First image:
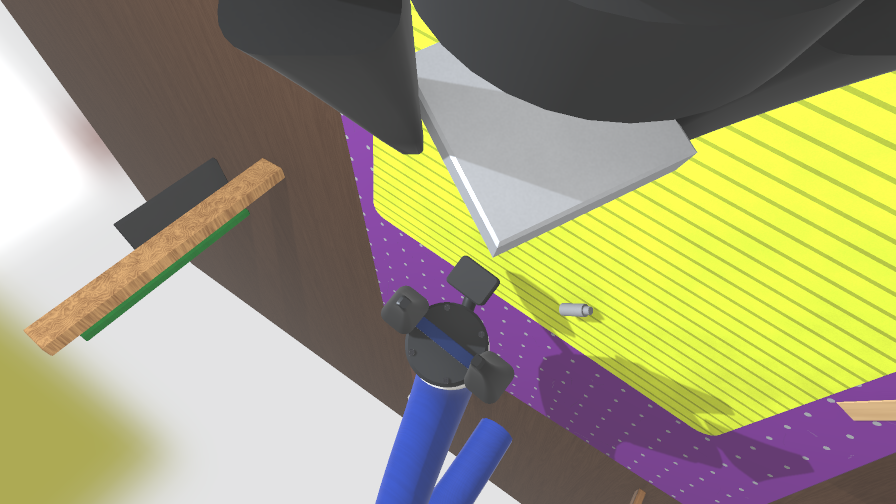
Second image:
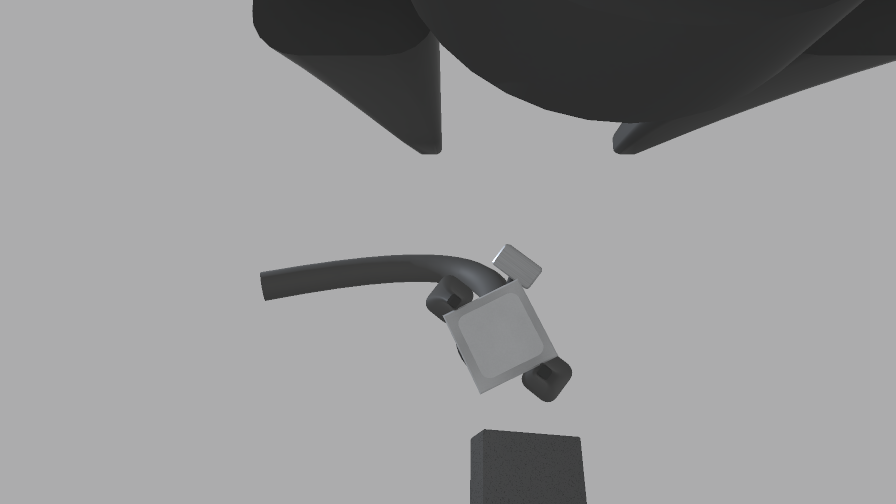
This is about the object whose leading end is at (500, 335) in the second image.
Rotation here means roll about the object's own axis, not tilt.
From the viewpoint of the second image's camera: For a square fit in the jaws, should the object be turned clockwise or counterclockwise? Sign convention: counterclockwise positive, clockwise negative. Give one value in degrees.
26
